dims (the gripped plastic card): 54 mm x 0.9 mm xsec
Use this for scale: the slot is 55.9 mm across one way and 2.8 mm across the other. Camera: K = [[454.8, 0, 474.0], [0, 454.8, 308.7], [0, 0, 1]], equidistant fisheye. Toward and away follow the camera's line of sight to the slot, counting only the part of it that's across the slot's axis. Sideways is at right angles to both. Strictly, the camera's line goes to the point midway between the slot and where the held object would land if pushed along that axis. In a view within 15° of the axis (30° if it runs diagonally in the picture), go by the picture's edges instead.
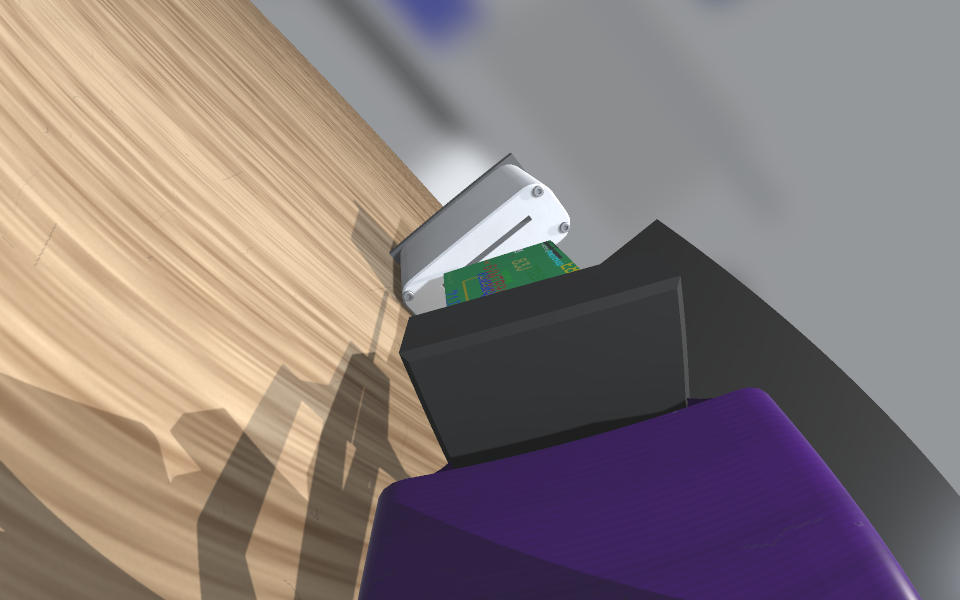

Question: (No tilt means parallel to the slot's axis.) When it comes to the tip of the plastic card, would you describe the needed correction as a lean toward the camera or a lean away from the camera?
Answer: Toward
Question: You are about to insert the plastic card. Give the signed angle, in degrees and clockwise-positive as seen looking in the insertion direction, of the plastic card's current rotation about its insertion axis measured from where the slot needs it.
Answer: +22°
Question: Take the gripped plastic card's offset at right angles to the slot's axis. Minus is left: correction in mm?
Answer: -3.6 mm
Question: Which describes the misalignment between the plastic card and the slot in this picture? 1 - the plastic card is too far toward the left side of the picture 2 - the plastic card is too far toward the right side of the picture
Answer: 2
